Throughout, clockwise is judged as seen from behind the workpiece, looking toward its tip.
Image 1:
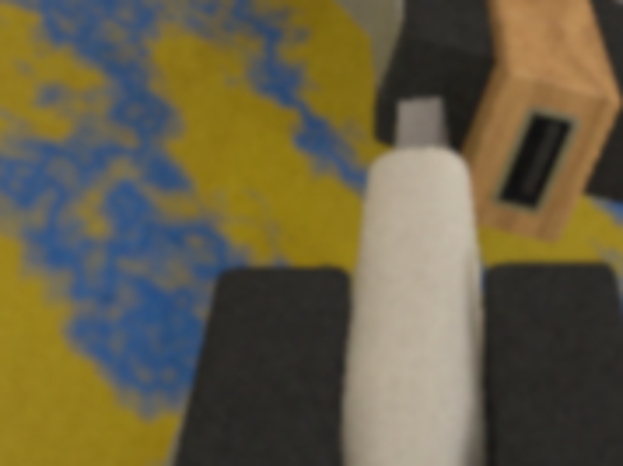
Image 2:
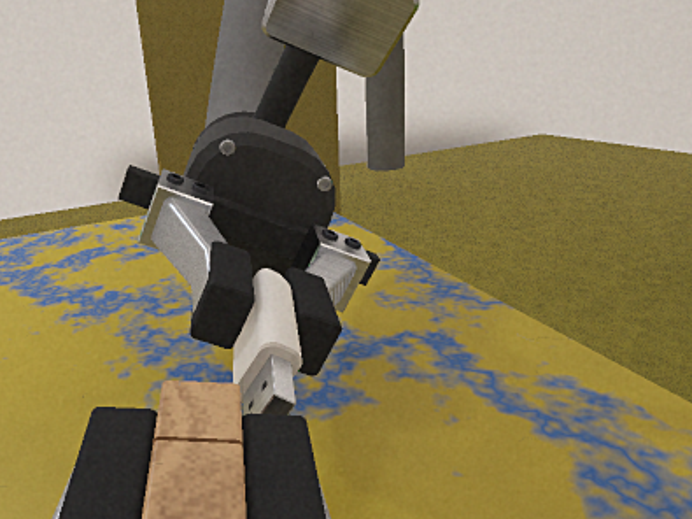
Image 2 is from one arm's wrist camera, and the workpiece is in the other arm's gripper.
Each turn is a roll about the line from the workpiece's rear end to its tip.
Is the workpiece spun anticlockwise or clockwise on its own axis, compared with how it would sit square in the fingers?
Anticlockwise
